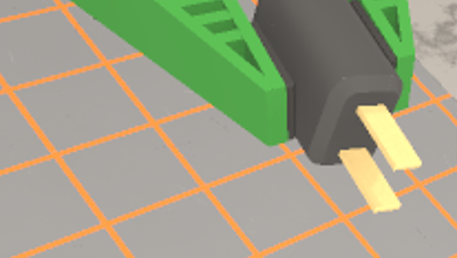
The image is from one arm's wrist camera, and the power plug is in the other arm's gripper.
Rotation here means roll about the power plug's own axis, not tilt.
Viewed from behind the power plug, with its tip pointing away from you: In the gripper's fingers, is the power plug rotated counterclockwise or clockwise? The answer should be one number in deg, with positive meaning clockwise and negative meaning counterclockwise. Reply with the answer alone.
-16
